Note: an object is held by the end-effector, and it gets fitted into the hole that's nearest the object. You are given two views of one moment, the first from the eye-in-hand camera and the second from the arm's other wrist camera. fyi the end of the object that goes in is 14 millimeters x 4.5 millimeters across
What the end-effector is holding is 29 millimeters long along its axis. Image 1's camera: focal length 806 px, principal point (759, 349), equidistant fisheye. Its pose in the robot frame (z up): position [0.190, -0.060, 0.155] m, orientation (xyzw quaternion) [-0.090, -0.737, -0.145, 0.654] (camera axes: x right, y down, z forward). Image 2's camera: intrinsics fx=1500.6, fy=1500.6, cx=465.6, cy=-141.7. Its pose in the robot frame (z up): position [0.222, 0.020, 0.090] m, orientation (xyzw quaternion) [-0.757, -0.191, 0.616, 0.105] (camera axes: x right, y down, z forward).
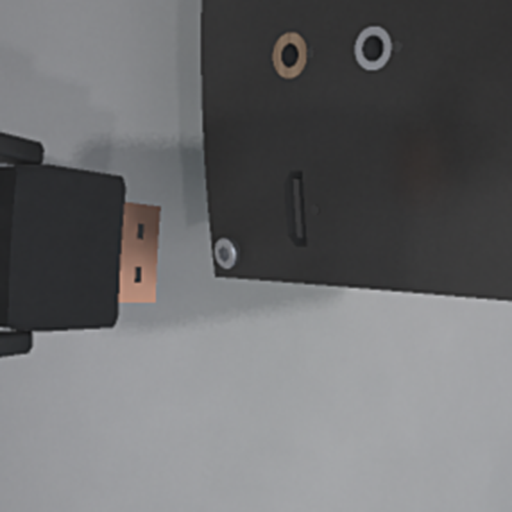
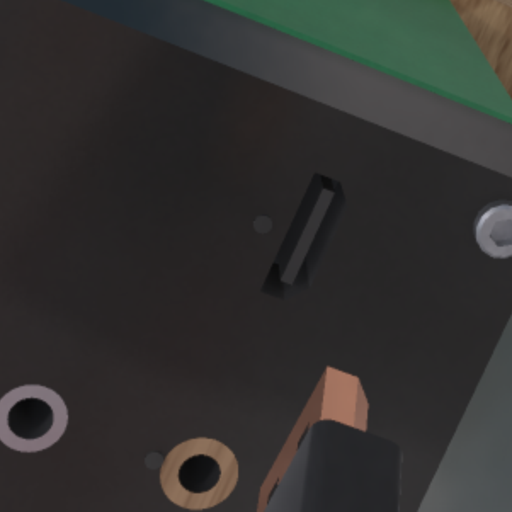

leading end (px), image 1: (149, 254)
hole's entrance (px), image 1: (294, 209)
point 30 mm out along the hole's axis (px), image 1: (183, 244)
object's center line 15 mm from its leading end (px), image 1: (76, 250)
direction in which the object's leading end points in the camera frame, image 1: [0.06, -0.06, 1.00]
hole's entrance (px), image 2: (308, 239)
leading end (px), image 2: (319, 435)
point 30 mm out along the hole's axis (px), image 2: (330, 378)
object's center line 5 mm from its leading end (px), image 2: (313, 481)
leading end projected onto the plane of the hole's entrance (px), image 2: (292, 241)
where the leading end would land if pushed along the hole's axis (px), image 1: (300, 205)
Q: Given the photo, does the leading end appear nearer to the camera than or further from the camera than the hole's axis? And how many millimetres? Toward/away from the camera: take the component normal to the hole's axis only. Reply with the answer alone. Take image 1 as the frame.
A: 1.6 mm nearer
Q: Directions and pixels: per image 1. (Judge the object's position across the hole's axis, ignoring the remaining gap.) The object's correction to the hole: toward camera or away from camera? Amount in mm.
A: Away from camera, 1.6 mm.
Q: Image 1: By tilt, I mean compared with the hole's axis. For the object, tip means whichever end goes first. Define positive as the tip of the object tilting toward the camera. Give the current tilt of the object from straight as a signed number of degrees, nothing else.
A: -6.7
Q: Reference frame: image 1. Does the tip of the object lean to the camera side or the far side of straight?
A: It leans to the far side, by 6.7°.
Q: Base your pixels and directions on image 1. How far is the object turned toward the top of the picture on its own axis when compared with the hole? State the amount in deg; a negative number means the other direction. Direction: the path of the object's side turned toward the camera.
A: 1.0
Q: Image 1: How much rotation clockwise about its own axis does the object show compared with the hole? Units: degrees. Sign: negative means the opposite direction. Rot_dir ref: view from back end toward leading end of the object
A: -1.0
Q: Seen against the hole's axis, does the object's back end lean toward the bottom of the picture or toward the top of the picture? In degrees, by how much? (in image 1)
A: 14.8° up
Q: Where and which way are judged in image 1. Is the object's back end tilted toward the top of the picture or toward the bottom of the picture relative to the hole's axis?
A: up
